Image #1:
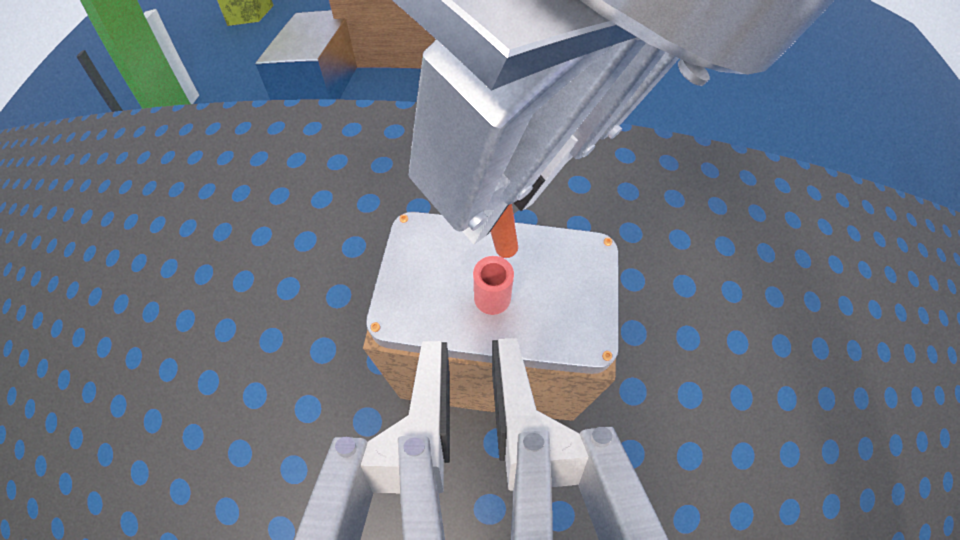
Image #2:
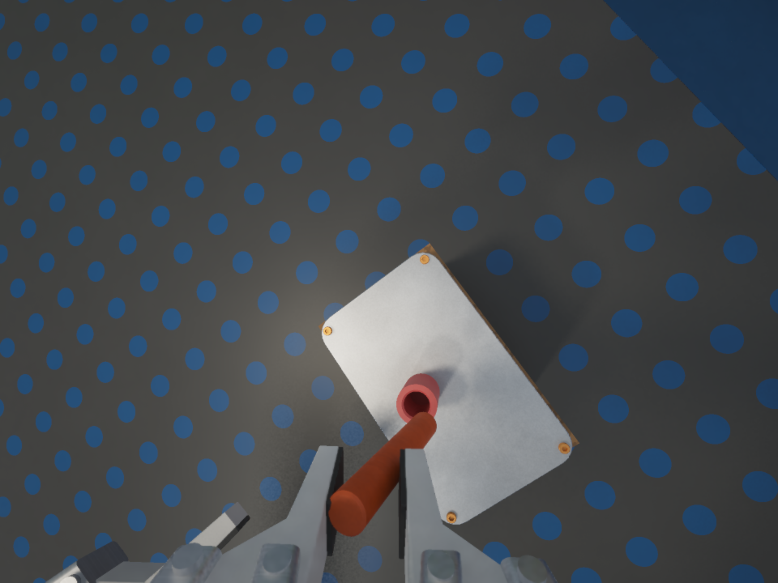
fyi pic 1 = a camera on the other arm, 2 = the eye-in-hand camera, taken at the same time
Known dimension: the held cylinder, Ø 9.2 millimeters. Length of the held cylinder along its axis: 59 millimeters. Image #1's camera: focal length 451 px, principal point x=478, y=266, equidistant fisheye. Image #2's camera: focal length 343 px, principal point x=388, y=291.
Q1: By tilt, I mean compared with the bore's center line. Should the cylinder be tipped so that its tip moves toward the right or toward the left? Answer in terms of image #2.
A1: Its tip should move toward the left.
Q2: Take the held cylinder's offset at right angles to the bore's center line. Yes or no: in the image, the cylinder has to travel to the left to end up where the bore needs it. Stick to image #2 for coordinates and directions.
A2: Yes
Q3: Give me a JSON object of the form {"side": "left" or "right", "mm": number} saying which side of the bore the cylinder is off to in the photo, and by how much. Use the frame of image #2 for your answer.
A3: {"side": "right", "mm": 5.3}
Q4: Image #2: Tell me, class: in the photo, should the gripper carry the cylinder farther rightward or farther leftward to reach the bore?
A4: It should carry it farther leftward.
